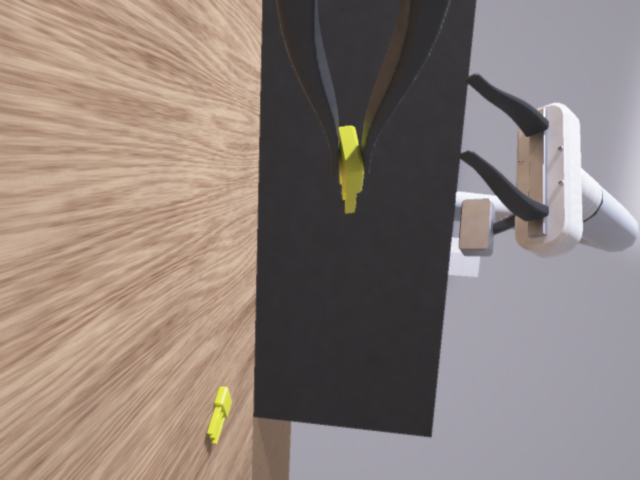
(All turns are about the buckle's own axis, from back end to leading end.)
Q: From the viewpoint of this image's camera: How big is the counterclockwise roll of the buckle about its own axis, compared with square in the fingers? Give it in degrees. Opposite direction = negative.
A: 9

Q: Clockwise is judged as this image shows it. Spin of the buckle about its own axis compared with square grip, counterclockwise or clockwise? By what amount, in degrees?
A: counterclockwise, 9°
